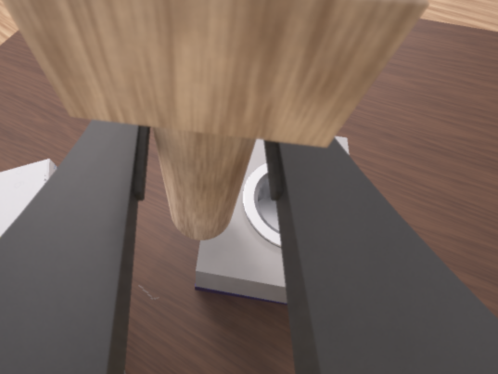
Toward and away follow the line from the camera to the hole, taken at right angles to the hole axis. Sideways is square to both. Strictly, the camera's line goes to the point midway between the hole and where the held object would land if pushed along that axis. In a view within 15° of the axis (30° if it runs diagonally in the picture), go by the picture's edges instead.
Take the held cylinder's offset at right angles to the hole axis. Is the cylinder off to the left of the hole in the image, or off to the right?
It's off to the left.
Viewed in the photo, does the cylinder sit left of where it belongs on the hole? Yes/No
Yes
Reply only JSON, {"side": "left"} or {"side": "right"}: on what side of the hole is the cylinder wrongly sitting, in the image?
{"side": "left"}
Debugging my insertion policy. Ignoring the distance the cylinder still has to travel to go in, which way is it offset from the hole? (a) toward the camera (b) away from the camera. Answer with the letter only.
a
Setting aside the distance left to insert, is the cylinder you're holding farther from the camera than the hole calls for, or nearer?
Nearer
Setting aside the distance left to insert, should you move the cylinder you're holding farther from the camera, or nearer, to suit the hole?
Farther
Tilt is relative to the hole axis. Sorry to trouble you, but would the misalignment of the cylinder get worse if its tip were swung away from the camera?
Yes
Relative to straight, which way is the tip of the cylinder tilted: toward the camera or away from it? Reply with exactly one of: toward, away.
away
